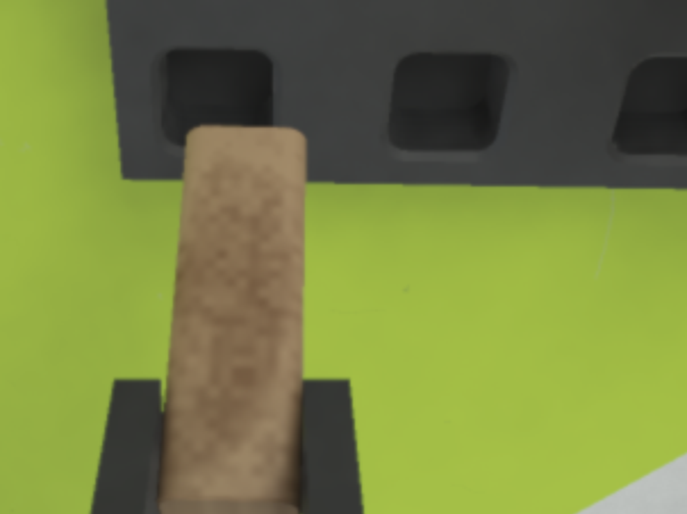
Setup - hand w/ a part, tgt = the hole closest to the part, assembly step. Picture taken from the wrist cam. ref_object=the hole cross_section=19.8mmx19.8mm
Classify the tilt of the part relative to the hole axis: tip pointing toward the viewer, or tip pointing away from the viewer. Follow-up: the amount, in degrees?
18° toward
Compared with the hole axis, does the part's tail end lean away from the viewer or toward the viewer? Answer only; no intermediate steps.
away
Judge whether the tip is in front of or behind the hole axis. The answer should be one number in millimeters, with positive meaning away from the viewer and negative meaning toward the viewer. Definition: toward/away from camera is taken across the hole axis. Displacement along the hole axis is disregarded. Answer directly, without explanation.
-1.6
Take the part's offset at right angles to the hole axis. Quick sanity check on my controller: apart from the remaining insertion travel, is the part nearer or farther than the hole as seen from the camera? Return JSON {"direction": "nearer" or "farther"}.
{"direction": "nearer"}
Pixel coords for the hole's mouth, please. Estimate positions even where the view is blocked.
(216, 104)
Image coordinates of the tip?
(247, 162)
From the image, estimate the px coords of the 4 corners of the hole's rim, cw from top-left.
(156, 52), (274, 54), (272, 152), (162, 150)
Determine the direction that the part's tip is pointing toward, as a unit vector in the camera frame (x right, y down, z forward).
[0.03, -0.87, 0.50]
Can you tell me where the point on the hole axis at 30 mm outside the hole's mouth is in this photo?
(208, 208)
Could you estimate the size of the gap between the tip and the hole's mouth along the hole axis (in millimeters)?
19.3
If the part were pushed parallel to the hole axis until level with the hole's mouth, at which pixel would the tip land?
(249, 98)
